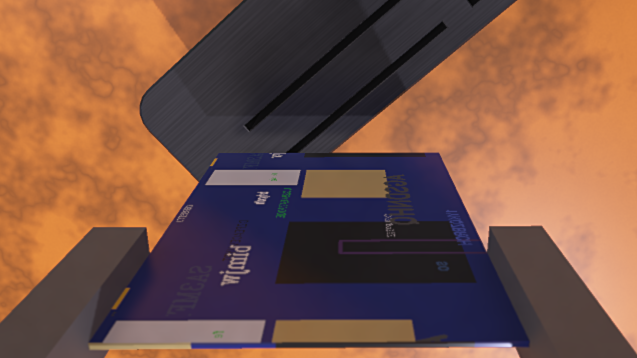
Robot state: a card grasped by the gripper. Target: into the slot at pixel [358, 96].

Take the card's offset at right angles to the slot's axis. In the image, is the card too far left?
Yes
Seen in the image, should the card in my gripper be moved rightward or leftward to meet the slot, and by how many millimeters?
Rightward, 7.4 mm
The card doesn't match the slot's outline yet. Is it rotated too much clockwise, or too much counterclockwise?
It's rotated too much clockwise.
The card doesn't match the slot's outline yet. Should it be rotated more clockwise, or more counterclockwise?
It should be rotated more counterclockwise.
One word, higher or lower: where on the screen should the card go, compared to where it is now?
higher
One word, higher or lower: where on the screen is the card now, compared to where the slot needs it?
lower
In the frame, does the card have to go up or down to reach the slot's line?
It has to go up in the frame.
